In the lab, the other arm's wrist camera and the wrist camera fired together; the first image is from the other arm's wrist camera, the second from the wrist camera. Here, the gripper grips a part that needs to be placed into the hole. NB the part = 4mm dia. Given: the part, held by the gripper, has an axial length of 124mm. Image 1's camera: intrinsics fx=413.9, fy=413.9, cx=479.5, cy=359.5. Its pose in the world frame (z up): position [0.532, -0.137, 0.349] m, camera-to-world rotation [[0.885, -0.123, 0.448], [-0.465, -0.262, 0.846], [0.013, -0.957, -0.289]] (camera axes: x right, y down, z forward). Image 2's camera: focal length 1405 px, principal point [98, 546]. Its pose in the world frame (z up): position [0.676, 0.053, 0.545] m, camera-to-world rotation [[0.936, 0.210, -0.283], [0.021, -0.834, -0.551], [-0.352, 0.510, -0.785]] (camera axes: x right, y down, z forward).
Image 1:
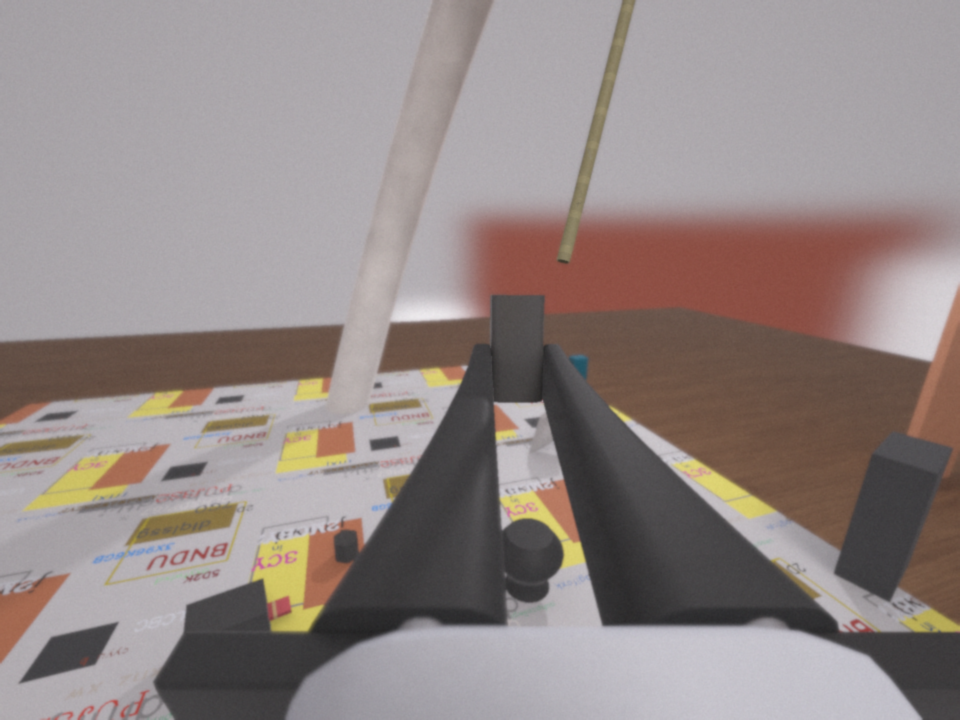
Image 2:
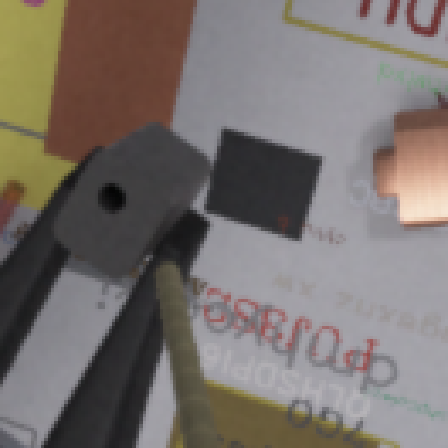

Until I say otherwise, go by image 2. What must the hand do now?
Tilt the part's tail end 17.1° left, pivoting on its tip. Move the part 12.3 mm left and 9.4 mm toward the top of the picture. Then guide it straight in.
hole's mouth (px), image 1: [511, 294]
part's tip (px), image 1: [563, 261]
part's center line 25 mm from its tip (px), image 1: [583, 181]
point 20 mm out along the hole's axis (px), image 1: [512, 227]
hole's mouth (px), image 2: [111, 198]
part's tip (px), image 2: [167, 274]
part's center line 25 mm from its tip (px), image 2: [175, 315]
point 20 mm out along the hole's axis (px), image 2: [74, 224]
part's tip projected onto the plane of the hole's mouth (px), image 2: [182, 259]
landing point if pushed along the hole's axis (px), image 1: [561, 295]
